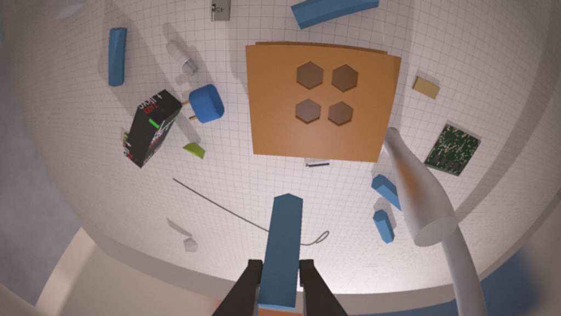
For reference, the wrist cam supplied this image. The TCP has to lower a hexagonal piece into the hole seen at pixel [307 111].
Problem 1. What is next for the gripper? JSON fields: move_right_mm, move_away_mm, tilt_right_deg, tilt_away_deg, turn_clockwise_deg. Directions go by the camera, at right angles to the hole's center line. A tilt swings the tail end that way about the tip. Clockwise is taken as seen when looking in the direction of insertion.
{"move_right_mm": 8.3, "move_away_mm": -41.7, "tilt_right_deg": -1, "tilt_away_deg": -8, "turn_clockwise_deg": 1}
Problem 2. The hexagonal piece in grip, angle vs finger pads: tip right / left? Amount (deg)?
Right, 6°
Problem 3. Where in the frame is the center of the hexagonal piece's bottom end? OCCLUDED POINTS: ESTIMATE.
[288, 202]
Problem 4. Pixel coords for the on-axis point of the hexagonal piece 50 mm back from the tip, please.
[281, 271]
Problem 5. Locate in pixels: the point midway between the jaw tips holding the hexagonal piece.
[280, 262]
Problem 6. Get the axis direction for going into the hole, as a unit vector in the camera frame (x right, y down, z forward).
[0.12, -0.58, 0.80]
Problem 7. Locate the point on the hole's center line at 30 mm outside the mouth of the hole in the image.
[307, 128]
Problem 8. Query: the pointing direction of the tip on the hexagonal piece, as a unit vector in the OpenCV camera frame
[0.11, -0.69, 0.71]
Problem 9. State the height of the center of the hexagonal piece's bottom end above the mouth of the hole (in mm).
63.9 mm
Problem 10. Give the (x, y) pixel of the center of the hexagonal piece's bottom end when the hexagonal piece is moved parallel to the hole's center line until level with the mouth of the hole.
[295, 151]
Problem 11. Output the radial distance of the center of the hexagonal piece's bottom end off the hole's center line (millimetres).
42.6 mm
